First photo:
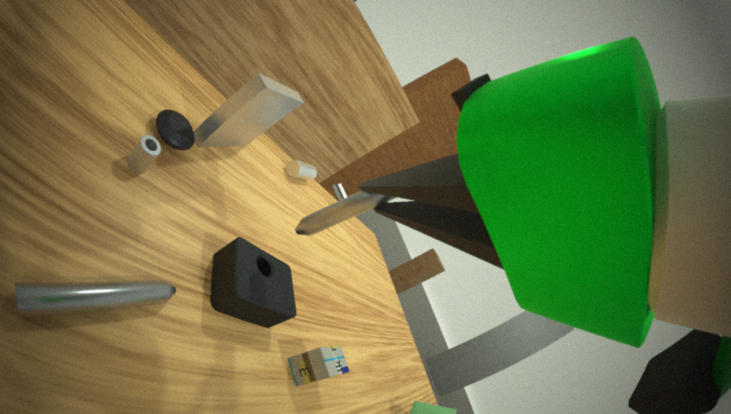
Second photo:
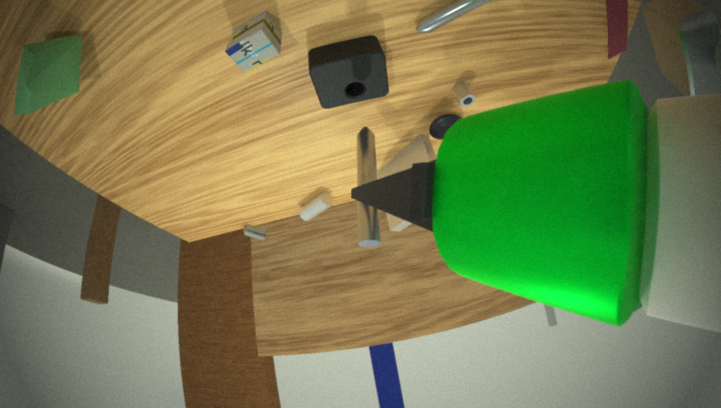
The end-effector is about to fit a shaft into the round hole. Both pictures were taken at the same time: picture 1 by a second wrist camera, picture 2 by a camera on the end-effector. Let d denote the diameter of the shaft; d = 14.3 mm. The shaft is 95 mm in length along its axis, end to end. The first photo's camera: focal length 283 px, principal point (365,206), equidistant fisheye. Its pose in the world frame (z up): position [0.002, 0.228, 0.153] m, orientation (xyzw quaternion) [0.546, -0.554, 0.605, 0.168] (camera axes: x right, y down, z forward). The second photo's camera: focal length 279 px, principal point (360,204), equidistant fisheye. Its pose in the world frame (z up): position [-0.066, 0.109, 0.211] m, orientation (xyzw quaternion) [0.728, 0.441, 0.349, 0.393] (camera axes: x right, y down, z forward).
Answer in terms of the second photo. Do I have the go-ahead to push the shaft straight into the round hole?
No. Tilt the shaft's back end 8.2° right, pivoting on its tip. Shift the shaft 0.07 cm left and 1.30 cm to the near side. Then slide it straight in.
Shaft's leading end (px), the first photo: (296,231)
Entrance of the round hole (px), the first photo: (265,266)
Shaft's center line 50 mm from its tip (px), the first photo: (360,202)
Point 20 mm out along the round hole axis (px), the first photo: (285,254)
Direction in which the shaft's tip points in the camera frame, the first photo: [-0.91, 0.41, 0.11]
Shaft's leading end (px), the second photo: (365,128)
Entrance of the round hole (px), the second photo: (355,90)
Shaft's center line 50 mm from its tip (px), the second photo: (367,182)
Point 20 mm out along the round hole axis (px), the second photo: (359,106)
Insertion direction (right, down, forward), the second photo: [-0.16, -0.88, 0.45]
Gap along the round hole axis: 3.33 cm
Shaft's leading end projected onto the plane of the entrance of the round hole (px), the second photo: (358,101)
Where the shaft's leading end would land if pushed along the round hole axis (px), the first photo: (263,251)

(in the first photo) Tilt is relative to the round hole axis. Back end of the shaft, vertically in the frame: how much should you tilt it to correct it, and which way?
5.9°, up

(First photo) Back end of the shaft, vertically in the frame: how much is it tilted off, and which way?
5.9°, down
